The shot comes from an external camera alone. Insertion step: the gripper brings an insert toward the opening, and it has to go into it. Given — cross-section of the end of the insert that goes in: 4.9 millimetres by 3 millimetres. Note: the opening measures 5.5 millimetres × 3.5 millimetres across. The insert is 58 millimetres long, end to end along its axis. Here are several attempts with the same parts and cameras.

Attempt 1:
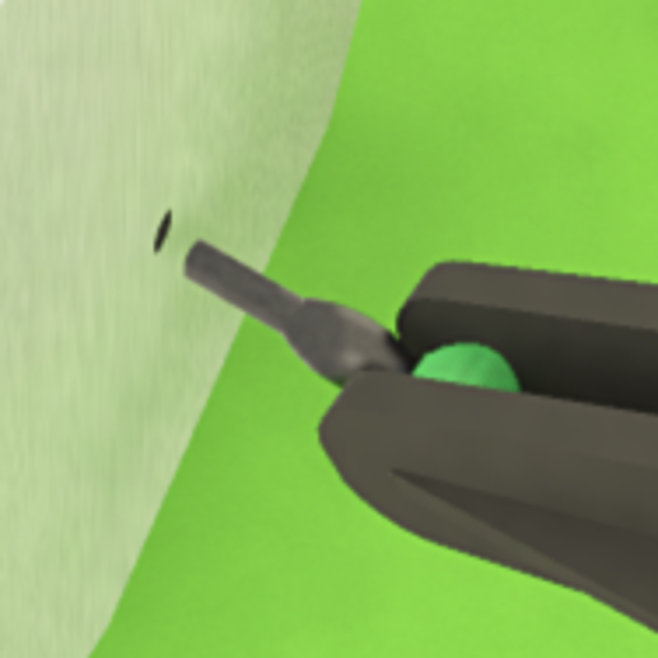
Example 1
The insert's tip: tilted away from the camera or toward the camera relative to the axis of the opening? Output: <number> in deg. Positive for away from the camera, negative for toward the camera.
+4
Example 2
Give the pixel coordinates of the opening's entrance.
(162, 231)
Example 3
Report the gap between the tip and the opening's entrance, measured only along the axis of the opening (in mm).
3.6 mm

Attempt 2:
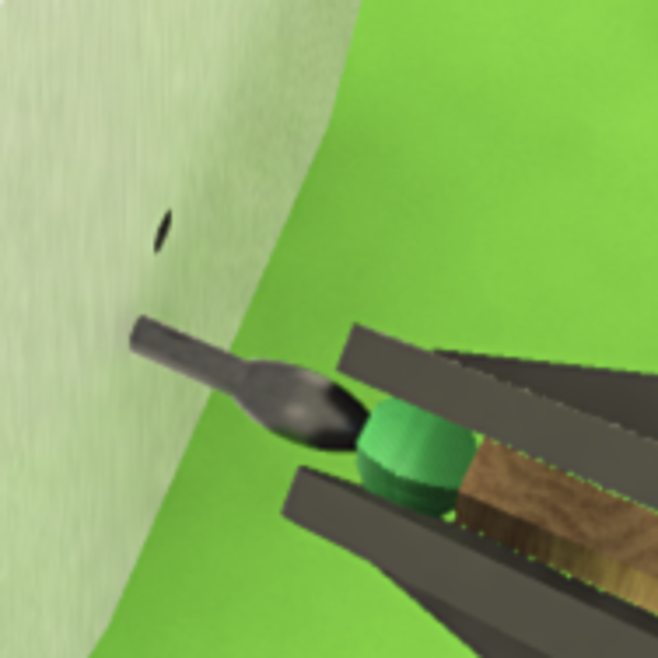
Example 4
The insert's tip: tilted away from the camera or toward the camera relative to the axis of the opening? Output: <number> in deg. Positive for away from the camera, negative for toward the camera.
0
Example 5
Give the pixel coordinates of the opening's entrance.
(162, 231)
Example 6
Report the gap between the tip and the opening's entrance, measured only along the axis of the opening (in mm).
0.3 mm

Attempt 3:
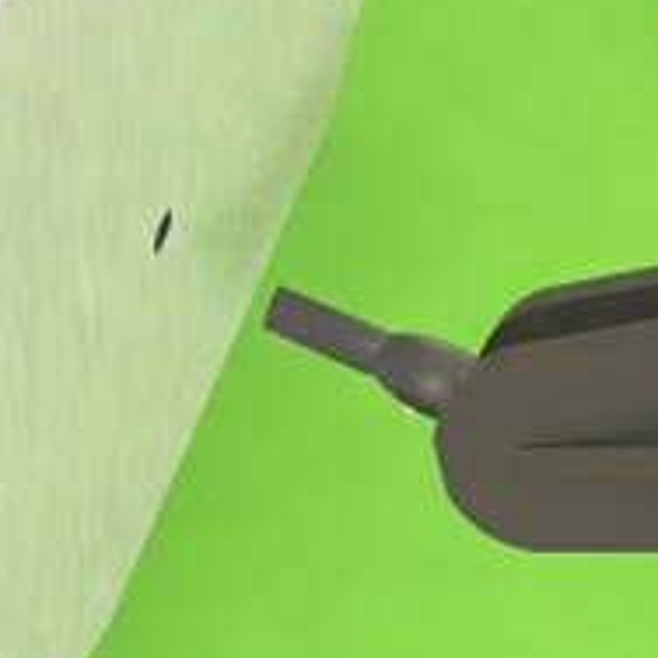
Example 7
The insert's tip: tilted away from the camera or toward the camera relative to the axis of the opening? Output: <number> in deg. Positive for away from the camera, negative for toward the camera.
0
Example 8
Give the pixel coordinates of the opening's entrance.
(162, 231)
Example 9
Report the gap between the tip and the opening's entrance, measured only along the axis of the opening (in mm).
11.1 mm
